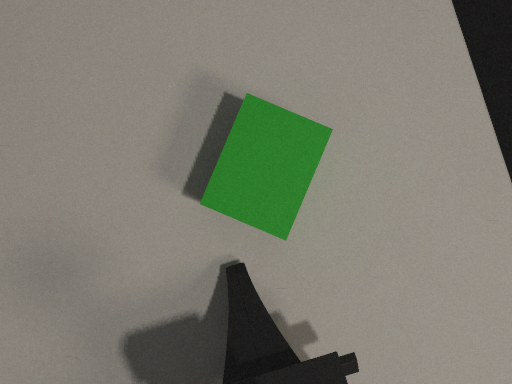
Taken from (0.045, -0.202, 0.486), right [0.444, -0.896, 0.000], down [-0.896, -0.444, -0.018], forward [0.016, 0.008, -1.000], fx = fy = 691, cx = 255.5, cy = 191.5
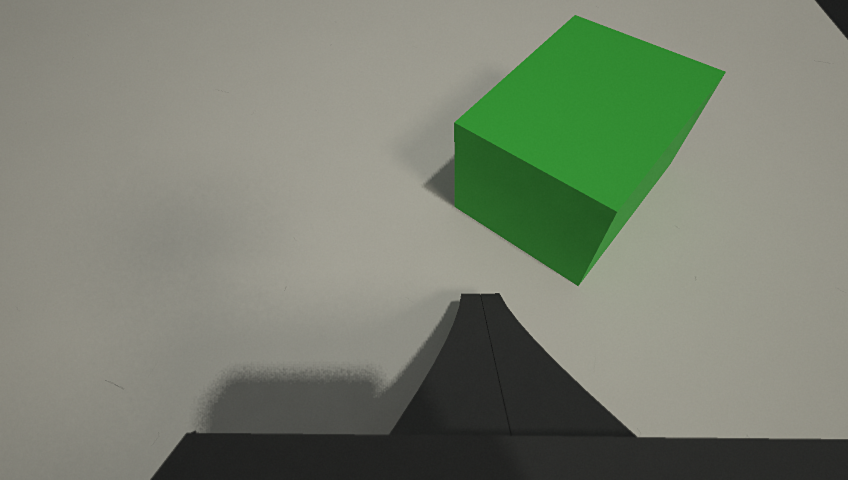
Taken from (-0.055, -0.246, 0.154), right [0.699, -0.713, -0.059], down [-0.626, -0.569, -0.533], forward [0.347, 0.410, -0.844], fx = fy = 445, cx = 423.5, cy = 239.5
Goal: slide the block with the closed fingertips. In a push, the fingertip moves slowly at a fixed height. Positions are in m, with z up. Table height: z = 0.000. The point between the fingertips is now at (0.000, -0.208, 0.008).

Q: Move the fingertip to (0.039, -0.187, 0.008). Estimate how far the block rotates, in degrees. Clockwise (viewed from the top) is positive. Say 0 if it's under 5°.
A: 9

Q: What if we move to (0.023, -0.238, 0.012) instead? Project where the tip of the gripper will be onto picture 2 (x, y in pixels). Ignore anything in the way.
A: (593, 306)

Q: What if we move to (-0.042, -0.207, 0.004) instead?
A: (395, 390)

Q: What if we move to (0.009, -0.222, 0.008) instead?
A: (528, 308)
